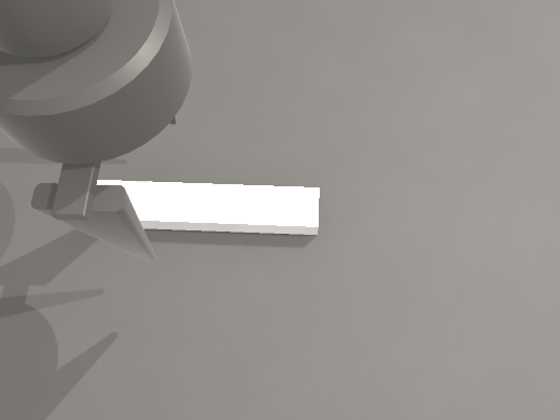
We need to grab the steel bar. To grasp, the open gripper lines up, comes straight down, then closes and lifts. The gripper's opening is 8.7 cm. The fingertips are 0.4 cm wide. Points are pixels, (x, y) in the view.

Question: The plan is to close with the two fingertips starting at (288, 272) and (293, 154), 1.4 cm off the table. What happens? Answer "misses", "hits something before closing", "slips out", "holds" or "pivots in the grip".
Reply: pivots in the grip
